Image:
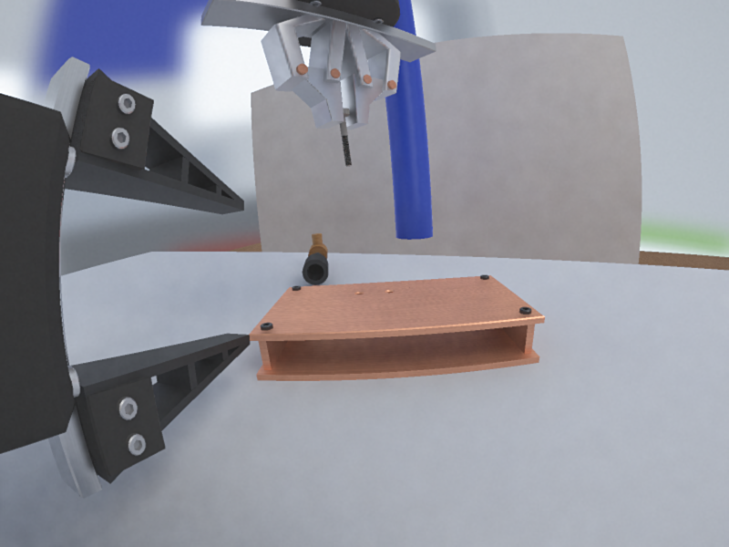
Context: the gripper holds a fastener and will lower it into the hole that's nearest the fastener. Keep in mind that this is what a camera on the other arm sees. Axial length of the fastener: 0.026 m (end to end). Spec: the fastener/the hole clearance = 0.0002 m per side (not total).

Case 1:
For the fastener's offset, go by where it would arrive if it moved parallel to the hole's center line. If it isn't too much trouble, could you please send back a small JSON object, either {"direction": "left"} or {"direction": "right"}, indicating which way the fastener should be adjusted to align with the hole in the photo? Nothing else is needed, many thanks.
{"direction": "right"}
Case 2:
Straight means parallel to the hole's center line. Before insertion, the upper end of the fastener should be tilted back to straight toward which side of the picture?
Right
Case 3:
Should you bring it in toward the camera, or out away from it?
In toward the camera
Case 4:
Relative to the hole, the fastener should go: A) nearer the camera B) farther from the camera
A
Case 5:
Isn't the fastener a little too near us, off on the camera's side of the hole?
No
